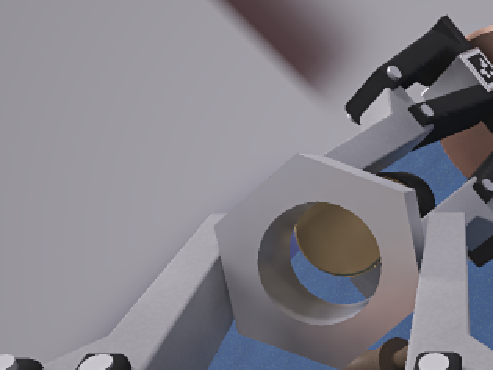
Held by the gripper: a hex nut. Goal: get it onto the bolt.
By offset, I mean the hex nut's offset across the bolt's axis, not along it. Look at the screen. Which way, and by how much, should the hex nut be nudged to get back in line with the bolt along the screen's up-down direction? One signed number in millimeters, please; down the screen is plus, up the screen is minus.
-5.3 mm
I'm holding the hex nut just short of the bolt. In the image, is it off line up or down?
down
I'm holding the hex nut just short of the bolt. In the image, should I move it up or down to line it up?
up
